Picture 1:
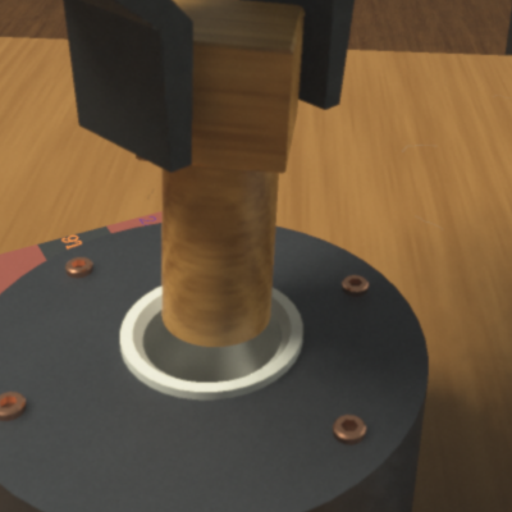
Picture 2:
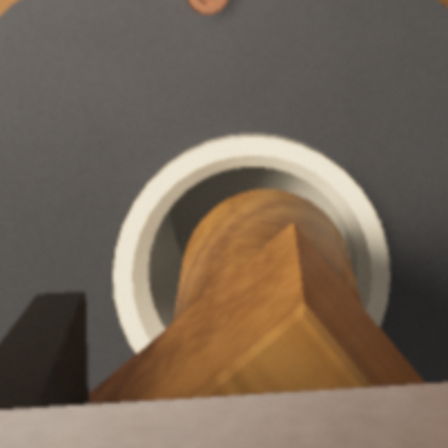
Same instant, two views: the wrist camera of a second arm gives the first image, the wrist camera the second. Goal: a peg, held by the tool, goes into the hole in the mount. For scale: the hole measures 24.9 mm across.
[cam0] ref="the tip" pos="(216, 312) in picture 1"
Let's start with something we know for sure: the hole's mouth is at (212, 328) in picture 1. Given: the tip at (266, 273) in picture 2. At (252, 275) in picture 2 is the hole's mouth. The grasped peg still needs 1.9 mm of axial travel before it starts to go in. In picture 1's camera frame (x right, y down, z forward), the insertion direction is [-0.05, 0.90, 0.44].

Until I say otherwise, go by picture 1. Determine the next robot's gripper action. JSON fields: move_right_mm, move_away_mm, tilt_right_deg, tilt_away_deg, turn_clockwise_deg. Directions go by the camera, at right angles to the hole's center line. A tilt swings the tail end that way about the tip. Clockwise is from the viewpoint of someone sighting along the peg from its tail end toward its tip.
{"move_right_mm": -0.7, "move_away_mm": -1.8, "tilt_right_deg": -2, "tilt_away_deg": -2, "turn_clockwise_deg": 0}
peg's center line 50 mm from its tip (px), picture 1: (224, 52)
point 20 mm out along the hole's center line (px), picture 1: (211, 234)
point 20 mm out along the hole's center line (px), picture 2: (243, 343)
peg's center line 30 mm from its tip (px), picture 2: (272, 385)
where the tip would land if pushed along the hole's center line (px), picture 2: (267, 268)
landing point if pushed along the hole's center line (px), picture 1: (216, 321)

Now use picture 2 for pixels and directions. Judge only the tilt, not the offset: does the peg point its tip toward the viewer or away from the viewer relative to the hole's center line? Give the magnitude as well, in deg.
away, 0.4 degrees

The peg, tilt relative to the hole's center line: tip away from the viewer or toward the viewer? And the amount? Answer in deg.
away, 0.4 degrees
